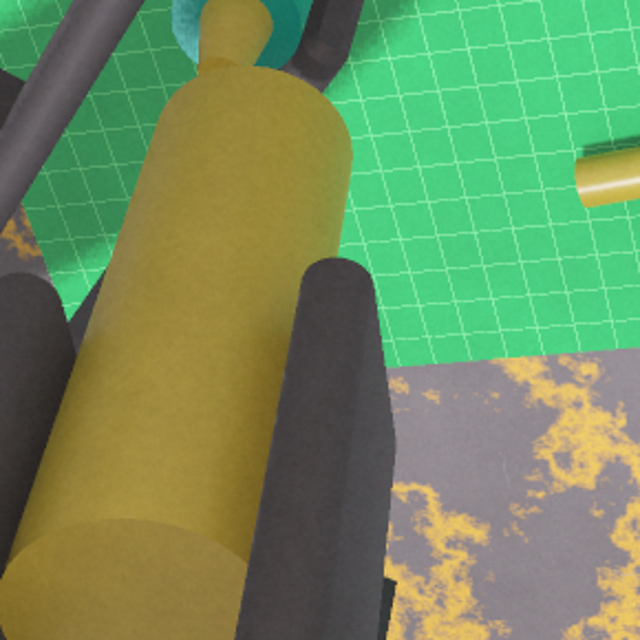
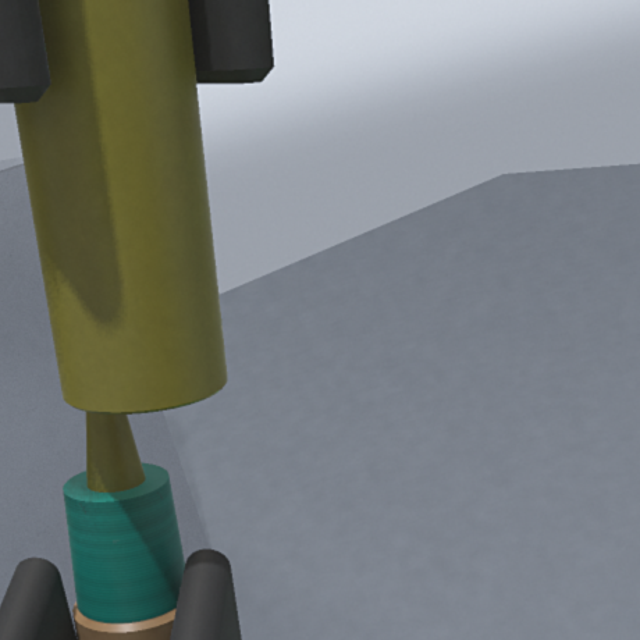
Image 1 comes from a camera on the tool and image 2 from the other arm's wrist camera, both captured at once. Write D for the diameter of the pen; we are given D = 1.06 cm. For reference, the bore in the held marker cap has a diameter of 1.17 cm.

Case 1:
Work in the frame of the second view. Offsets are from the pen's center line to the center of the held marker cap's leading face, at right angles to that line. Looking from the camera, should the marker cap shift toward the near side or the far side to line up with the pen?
Far side
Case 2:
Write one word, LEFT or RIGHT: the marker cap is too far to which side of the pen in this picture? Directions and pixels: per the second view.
RIGHT
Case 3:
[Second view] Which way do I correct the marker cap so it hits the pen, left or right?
left
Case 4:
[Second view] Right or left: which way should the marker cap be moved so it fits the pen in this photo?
left
